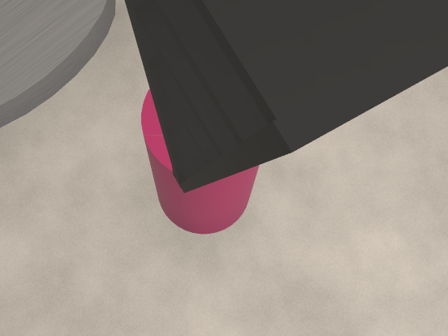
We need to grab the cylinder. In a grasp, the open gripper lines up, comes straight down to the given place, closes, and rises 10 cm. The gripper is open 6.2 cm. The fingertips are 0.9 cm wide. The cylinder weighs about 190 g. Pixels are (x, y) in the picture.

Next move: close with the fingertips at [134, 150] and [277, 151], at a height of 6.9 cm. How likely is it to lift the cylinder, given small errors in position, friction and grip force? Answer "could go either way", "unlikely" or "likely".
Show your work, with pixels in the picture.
Way in: clear.
The fingers overlap it by 4.1 cm from their tips.
Width at the pads: 4.8 cm
Once gripped, the pads press on it head-on.
Weight: about 190 g
Center of mass: [204, 158], 0.1 cm horizontally from the middle of where it's gripped
The pads can hold that.
Answer: likely
